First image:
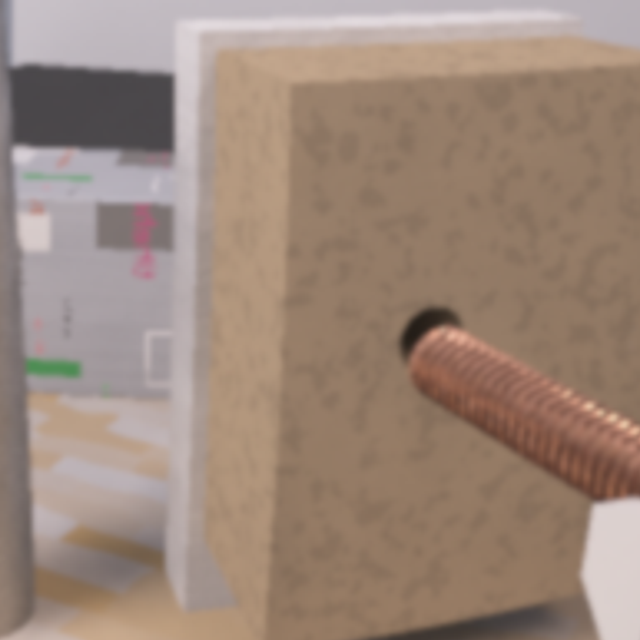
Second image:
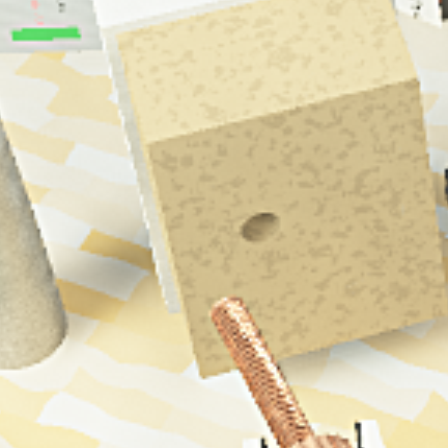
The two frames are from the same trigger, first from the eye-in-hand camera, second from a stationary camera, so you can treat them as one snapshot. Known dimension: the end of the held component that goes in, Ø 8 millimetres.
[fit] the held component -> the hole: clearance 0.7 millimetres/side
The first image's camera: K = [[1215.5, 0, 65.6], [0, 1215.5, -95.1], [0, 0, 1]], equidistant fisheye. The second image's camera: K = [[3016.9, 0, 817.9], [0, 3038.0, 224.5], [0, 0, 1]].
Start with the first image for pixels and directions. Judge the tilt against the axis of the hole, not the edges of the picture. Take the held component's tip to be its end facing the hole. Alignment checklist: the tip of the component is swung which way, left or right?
left
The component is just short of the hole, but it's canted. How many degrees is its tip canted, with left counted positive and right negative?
+8.9°
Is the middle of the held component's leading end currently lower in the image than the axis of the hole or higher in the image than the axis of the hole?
higher
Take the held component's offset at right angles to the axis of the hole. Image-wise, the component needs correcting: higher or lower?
Lower
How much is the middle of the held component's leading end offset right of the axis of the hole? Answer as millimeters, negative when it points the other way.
-12.9
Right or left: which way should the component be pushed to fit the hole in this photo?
It should be pushed to the right.
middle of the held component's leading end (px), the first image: (438, 360)
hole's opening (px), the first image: (431, 339)
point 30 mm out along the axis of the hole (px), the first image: (541, 426)
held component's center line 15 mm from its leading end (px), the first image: (524, 410)
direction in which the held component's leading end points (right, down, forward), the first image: [-0.28, 0.00, 0.96]
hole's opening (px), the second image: (261, 228)
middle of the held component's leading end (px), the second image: (226, 308)
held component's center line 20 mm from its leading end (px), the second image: (260, 372)
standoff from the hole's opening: 29.0 mm
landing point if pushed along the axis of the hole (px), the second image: (199, 214)
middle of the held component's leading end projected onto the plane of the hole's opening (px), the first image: (343, 281)
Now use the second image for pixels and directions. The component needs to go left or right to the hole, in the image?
Right
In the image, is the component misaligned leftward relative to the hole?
Yes
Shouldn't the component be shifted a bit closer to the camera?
No
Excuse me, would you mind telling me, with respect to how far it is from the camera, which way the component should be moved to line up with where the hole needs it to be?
Farther from the camera
